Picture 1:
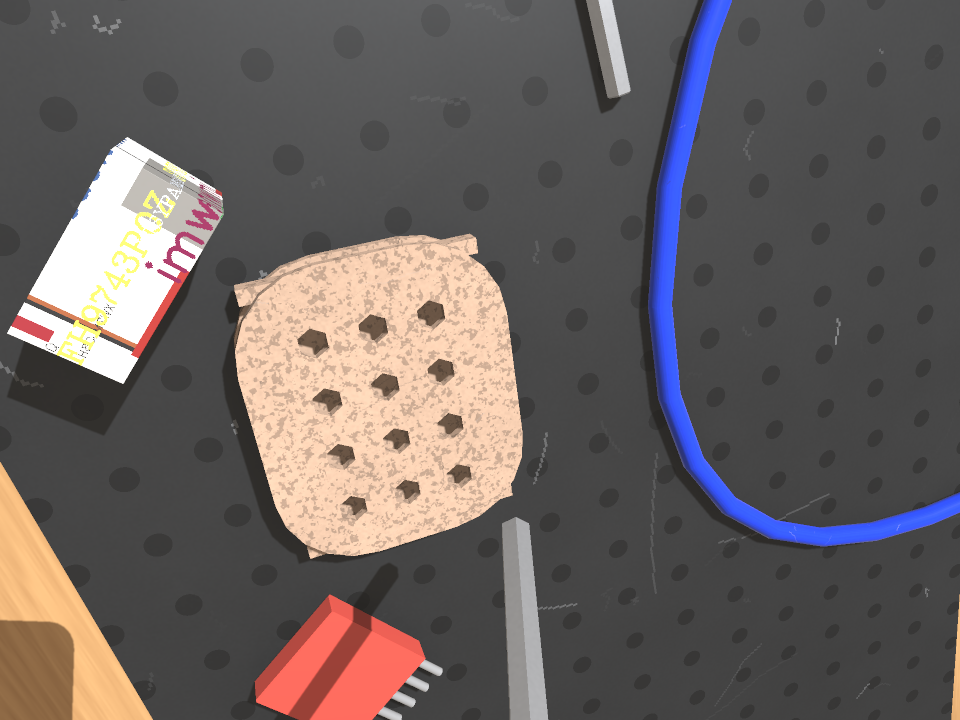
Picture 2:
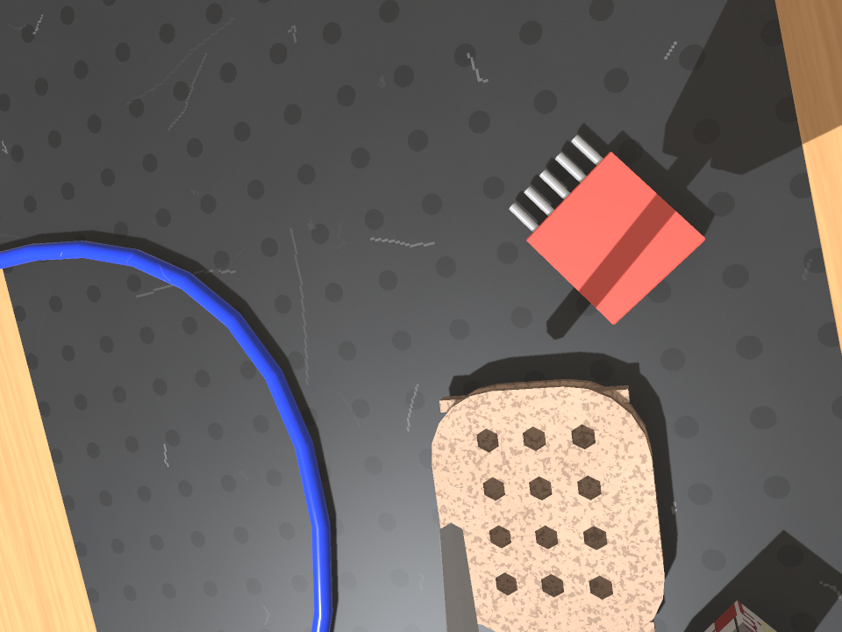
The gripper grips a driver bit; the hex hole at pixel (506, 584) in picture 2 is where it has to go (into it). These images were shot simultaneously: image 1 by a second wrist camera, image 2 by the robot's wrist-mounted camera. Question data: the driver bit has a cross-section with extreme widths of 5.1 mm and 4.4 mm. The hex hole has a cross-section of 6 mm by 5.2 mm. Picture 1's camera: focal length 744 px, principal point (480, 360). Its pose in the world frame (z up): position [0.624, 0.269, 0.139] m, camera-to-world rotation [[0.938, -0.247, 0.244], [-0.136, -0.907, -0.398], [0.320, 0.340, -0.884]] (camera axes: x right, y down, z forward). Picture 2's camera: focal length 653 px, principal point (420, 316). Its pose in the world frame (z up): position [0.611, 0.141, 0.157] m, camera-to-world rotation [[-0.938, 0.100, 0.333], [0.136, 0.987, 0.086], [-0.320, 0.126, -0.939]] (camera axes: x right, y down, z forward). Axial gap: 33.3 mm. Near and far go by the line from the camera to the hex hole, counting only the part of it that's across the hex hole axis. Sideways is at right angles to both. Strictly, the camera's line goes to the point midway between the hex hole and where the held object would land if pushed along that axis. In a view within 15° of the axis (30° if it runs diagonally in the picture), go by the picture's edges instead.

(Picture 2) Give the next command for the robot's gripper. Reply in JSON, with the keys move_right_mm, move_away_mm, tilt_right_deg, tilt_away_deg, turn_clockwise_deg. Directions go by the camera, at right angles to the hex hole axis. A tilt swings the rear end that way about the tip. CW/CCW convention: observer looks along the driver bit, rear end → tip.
{"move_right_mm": 14.9, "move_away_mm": 23.5, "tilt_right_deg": -16, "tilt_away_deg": 11, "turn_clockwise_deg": -8}
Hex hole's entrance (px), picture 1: (431, 315)
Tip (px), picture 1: (515, 528)
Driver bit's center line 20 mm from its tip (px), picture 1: (521, 616)
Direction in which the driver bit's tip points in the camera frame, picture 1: [0.00, -0.41, 0.91]
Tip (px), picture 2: (451, 535)
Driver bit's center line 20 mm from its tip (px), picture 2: (456, 584)
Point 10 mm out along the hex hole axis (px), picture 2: (497, 606)
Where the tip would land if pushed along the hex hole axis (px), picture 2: (489, 474)
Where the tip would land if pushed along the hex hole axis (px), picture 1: (456, 440)
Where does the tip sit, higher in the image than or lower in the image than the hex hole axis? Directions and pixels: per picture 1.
Lower
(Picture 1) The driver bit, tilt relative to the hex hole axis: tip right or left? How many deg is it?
18.6° right
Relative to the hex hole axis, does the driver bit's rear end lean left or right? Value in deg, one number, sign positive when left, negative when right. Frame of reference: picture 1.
+18.6
